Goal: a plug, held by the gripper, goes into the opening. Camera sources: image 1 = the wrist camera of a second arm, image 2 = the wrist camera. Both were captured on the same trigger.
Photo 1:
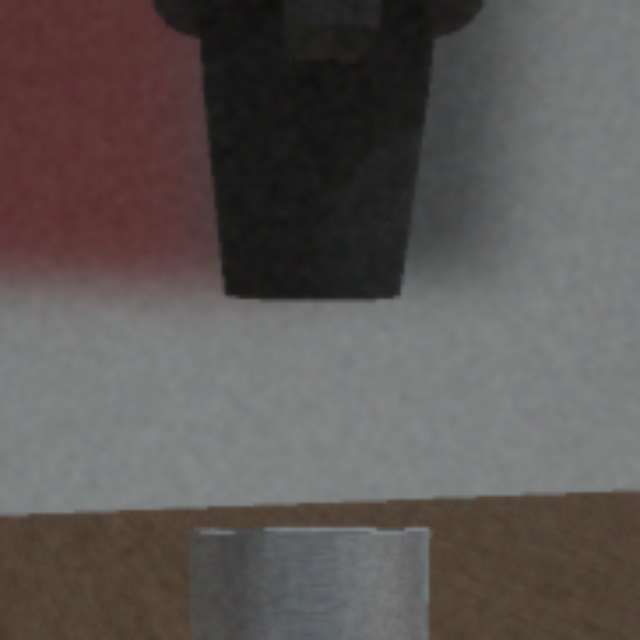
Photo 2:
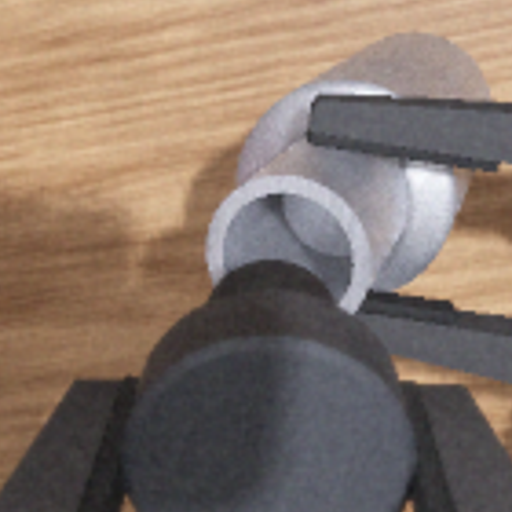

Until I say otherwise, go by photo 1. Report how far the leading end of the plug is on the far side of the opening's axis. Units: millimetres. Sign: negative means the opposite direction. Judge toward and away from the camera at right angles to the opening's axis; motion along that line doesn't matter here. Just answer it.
-4.9
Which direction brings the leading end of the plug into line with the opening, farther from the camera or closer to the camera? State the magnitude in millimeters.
4.9 mm farther
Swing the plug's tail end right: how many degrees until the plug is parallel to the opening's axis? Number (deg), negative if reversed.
-0.9
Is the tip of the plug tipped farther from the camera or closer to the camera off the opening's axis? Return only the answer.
farther
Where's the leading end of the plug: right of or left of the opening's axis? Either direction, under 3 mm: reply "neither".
neither
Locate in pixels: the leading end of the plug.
(312, 294)
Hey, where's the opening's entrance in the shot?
(308, 530)
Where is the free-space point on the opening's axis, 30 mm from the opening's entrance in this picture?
(309, 263)
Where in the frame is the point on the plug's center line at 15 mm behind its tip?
(314, 135)
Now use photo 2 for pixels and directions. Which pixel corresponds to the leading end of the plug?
(270, 322)
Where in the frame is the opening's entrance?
(286, 260)
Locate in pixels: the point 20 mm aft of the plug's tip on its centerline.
(269, 390)
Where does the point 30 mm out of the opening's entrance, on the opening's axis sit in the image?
(228, 327)
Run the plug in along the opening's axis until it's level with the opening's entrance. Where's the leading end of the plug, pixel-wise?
(314, 265)
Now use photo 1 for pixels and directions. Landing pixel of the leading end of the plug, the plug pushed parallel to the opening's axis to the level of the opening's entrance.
(311, 531)
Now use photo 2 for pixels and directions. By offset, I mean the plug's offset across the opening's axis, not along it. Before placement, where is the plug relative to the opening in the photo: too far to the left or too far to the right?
It's too far to the right.
